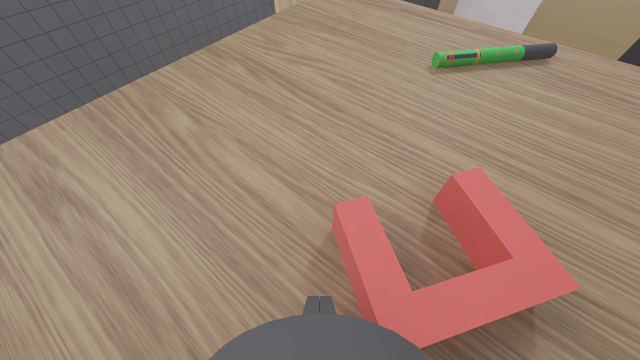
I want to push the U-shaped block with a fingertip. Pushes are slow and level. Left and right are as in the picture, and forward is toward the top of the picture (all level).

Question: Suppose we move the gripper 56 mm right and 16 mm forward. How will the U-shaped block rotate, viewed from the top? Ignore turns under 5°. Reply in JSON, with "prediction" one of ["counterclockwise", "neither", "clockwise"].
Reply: {"prediction": "neither"}

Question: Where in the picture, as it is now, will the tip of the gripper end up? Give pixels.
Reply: [419, 274]

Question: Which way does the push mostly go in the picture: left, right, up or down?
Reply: right
